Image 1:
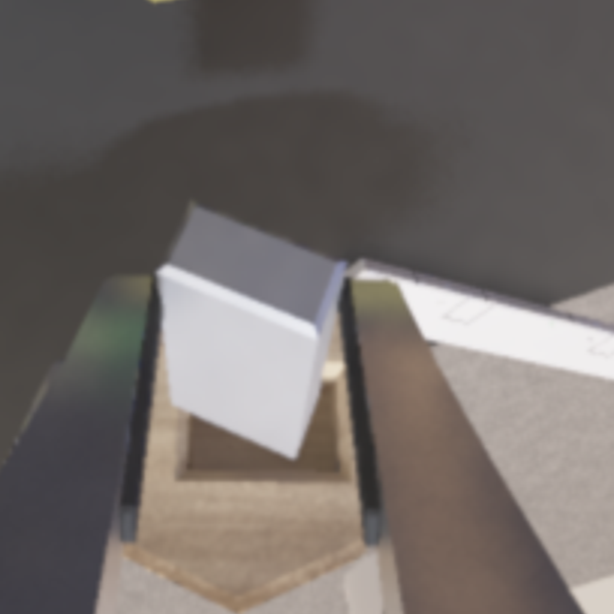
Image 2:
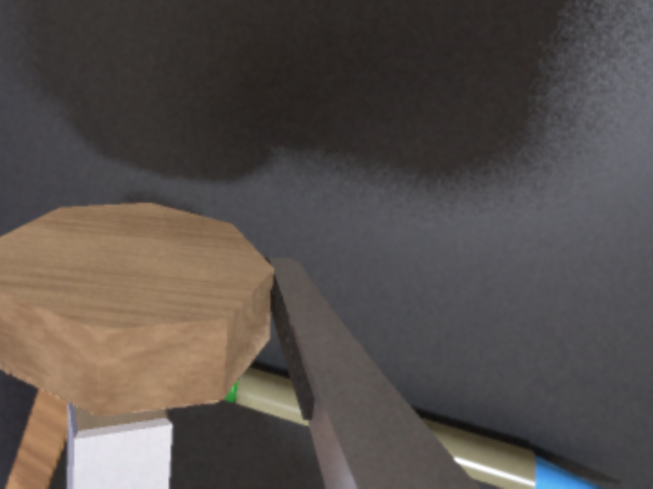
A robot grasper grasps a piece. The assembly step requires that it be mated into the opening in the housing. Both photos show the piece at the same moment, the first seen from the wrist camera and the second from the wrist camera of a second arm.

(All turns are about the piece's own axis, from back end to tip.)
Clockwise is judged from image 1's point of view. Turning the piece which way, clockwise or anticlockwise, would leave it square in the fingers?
Anticlockwise
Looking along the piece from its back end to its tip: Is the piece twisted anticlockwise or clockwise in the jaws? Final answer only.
Clockwise
